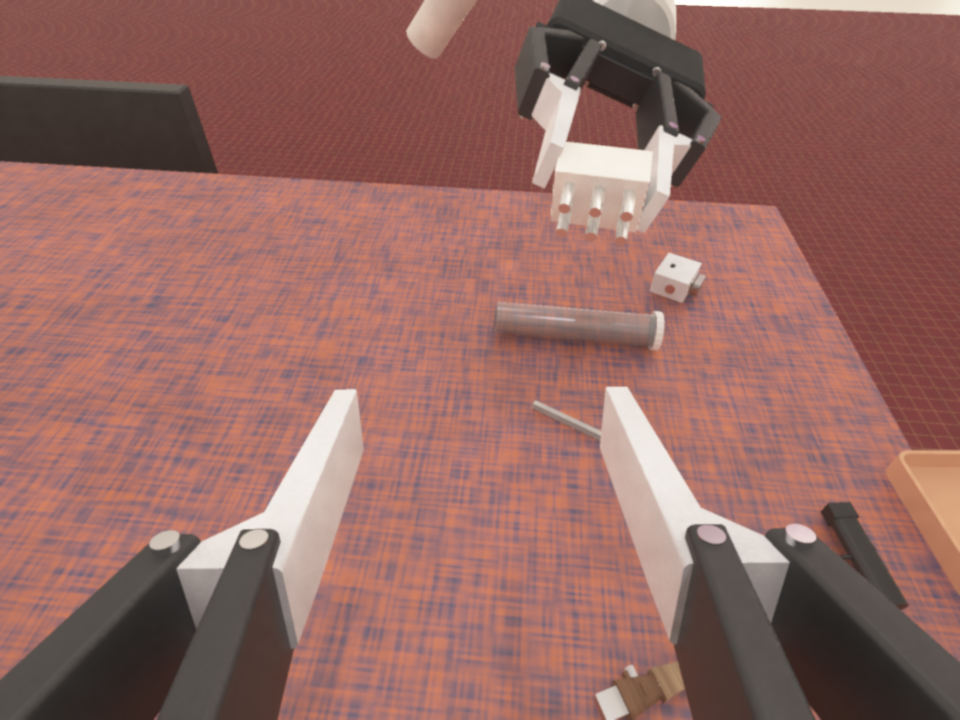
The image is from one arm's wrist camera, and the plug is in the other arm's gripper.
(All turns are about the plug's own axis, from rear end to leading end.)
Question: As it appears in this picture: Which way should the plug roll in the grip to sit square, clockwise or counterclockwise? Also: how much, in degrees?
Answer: clockwise, 18°
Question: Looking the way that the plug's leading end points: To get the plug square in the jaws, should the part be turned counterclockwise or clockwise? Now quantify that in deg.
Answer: counterclockwise, 18°
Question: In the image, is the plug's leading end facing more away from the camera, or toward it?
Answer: toward
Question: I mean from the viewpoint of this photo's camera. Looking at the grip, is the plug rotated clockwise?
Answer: no
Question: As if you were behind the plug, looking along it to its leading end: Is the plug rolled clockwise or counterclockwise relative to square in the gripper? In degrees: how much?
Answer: clockwise, 18°
